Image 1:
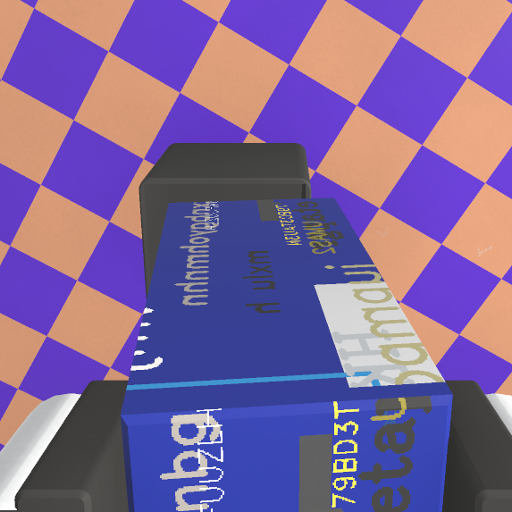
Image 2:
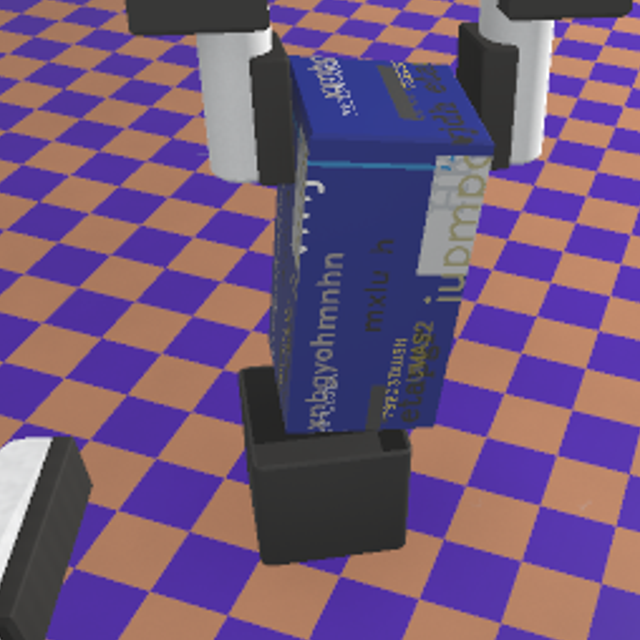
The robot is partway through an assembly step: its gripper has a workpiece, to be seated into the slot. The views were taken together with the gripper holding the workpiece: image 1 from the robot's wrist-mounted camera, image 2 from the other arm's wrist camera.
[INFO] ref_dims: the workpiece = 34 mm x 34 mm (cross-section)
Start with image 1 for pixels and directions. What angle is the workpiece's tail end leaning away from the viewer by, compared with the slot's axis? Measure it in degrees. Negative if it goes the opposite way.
-1
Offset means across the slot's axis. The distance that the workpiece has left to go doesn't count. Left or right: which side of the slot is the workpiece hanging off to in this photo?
right
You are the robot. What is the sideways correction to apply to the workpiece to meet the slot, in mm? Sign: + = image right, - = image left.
-6.3 mm
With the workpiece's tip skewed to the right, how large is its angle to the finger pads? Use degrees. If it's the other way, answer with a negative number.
-6
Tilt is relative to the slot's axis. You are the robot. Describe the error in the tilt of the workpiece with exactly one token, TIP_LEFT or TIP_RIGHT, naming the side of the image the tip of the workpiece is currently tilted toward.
TIP_LEFT
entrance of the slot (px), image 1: (226, 258)
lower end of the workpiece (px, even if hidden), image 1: (253, 275)
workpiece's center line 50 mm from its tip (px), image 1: (274, 423)
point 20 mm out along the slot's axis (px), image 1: (218, 299)
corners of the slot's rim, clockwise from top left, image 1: (143, 183), (305, 183), (304, 328), (153, 328)
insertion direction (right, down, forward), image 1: [0.00, -0.29, 0.96]
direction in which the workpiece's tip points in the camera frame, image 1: [-0.10, -0.28, 0.95]
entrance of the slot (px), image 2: (322, 408)
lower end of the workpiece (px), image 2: (348, 384)
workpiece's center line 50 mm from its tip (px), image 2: (373, 194)
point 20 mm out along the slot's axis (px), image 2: (320, 342)
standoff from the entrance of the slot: 7.1 mm
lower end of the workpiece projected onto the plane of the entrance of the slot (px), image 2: (348, 407)
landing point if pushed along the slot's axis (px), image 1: (254, 261)
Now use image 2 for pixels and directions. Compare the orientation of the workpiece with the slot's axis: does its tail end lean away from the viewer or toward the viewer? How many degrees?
away, 1 degree
